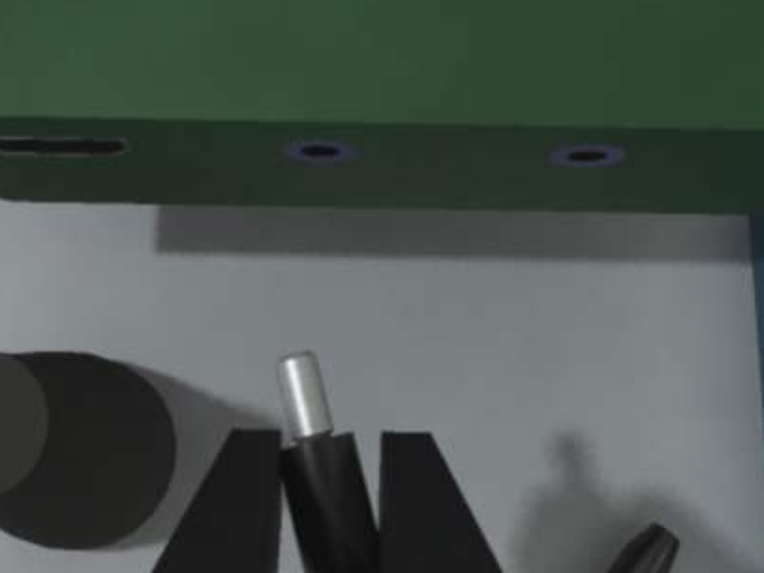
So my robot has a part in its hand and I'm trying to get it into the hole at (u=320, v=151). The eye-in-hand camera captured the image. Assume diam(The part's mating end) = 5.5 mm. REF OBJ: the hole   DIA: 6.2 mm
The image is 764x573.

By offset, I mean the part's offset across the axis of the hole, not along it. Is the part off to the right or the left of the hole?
It's off to the left.
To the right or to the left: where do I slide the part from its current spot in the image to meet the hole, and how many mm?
To the right, 2.9 mm
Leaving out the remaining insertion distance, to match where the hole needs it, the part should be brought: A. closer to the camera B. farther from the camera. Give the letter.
B
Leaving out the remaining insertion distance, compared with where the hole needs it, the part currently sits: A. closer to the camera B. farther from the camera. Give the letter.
A
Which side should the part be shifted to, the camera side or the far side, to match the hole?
The far side, 22.7 mm.
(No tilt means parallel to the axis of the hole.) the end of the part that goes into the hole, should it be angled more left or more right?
right
